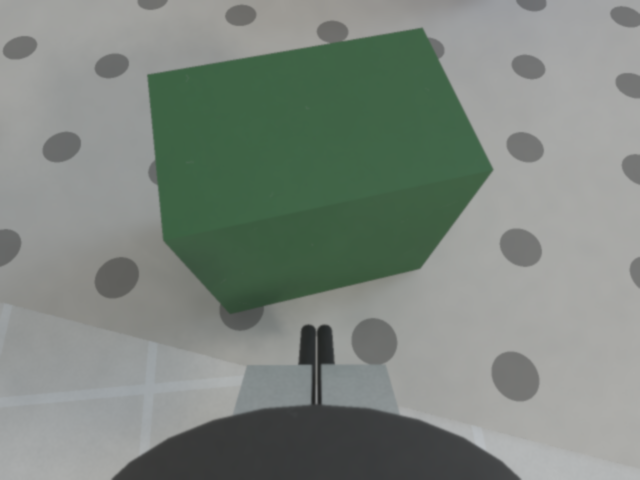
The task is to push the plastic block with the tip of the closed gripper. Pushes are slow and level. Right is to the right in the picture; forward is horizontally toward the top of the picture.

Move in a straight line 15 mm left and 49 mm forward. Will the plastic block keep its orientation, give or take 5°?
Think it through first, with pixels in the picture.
The push goes from (316, 347) to (272, 198).
In the picture, it goes mostly up.
The center of mass is at (312, 192). Projected to the push's height, it's at (312, 214).
The push's line passes left of the center of mass.
Pushing up, left of the center of mass, turns it clockwise.
Answer: No.
